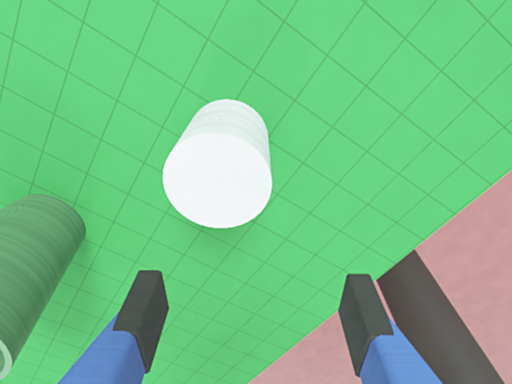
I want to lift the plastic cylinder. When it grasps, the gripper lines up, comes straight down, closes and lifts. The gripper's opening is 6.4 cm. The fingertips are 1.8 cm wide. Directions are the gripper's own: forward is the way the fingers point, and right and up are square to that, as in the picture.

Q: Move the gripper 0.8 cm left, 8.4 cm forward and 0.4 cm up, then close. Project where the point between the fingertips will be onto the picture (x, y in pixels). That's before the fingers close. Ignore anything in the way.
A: [242, 175]

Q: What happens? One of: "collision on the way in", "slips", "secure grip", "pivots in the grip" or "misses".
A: collision on the way in

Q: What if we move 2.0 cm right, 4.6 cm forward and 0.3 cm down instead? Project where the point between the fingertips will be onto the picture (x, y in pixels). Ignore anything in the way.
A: [294, 222]

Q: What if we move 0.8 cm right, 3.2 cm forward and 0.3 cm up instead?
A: [273, 229]

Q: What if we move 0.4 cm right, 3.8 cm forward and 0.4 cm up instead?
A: [264, 221]

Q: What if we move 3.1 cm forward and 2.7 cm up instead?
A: [255, 185]
